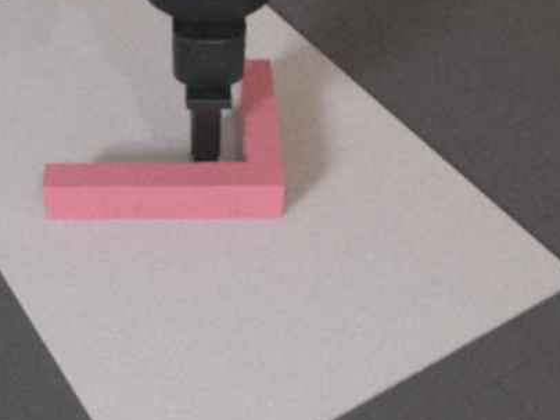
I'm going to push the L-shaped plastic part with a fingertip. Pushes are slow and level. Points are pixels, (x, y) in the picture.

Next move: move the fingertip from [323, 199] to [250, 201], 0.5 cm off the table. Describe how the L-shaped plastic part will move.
It slides, and turns clockwise by about 10° (seen from above).
